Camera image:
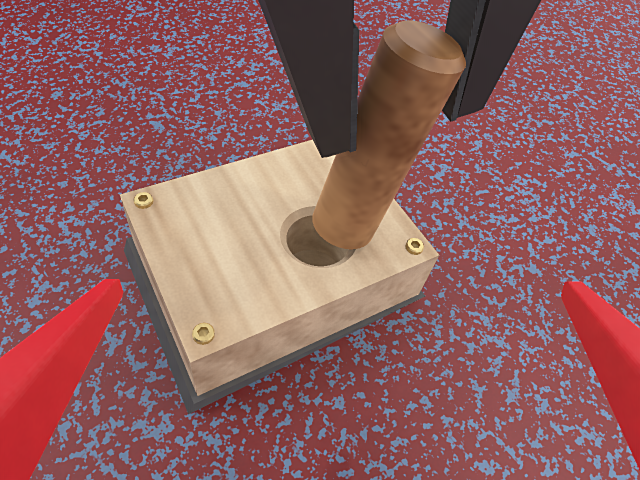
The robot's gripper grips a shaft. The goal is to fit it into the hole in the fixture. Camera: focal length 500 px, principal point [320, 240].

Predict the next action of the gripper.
Tilt the shaft's tail end 8° left and 5° towards the camera, pivoting on its leading end. Move the shaft 6.0 mm left and 3.3 mm towards the camera. Then push it straight in.

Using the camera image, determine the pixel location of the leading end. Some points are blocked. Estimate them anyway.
[341, 228]

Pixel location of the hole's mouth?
[319, 235]

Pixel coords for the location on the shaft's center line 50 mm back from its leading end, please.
[408, 83]

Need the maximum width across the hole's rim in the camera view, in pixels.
65 px

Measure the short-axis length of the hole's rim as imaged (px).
50 px

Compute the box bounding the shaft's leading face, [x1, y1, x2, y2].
[317, 210, 364, 248]

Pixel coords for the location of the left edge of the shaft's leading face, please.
[317, 220]

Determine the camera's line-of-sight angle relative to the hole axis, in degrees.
38°

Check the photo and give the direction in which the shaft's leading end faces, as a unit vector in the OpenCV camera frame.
[-0.27, 0.64, 0.72]

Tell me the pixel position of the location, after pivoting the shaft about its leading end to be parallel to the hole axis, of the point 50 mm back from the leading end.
[375, 86]

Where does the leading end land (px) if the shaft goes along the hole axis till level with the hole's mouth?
[340, 231]

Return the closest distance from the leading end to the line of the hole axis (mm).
6.8 mm

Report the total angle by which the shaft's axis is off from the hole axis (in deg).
10°
